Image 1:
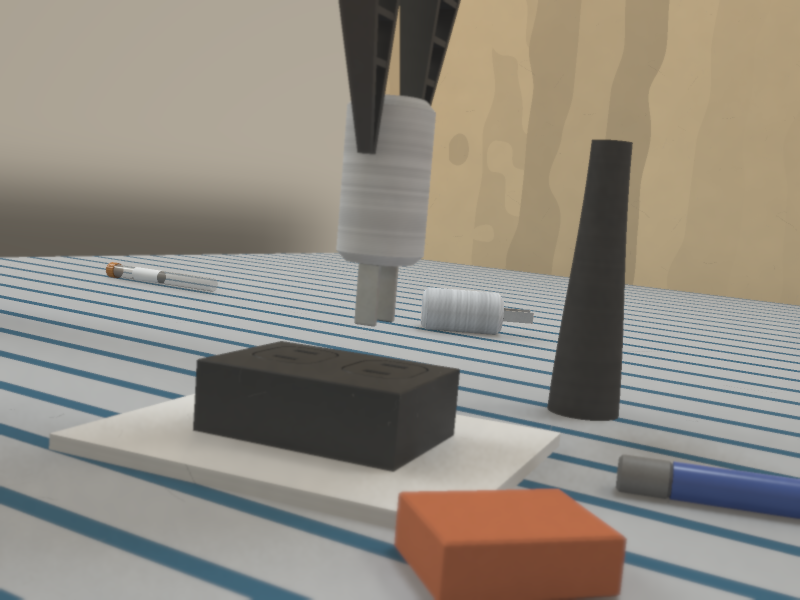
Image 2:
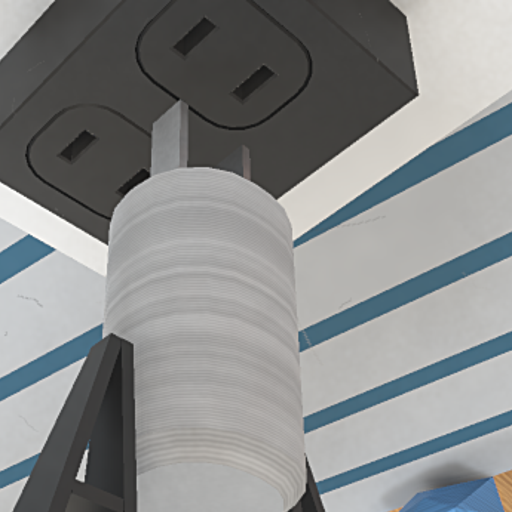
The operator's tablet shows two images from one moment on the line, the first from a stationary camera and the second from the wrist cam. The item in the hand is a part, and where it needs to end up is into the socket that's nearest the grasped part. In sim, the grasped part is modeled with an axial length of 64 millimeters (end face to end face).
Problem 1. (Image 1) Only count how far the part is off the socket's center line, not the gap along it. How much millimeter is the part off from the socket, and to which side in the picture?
4.3 mm to the left
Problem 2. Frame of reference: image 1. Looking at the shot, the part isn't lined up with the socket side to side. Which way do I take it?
Right
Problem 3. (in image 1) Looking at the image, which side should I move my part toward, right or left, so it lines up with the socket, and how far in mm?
Right, 4.3 mm
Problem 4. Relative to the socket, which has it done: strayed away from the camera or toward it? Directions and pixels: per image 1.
away
